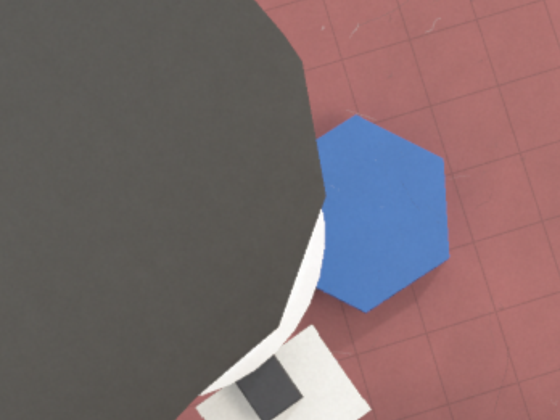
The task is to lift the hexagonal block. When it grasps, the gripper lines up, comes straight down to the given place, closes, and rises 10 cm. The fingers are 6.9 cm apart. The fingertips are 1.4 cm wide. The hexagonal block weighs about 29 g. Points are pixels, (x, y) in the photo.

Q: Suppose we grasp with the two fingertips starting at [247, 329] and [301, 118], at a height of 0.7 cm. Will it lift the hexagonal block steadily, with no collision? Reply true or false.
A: false
